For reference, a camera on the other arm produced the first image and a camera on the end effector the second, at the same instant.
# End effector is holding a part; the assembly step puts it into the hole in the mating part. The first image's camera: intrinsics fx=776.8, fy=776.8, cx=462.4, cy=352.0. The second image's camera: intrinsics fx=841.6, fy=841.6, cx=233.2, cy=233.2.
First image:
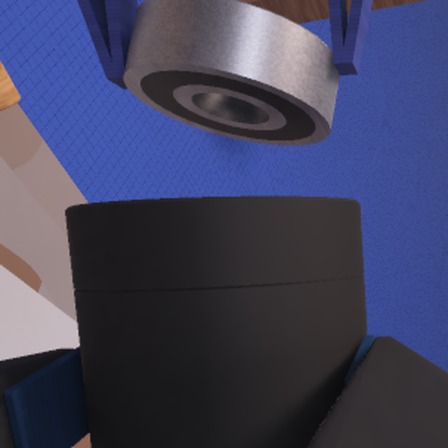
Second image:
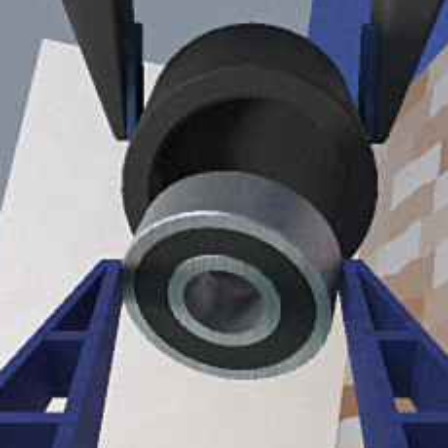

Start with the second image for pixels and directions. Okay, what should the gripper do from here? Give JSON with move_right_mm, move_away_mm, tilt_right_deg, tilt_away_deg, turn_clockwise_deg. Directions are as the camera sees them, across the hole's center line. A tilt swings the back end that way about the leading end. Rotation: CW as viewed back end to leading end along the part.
{"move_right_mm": 1.2, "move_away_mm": -4.3, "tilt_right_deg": 11, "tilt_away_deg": -13, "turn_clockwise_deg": 0}
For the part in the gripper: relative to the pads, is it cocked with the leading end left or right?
right
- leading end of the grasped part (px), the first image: (230, 109)
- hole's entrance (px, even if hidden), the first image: (220, 205)
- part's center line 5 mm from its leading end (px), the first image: (236, 75)
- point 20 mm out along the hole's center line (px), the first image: (207, 53)
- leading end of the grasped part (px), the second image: (238, 258)
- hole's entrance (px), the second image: (249, 193)
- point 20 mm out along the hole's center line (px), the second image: (248, 251)
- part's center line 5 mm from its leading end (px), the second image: (230, 282)
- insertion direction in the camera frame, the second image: [0.02, -0.41, 0.91]
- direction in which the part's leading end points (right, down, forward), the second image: [0.21, -0.58, 0.78]
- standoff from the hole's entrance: 13.5 mm
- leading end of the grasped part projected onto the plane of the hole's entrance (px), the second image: (240, 219)
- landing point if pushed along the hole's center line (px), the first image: (238, 206)
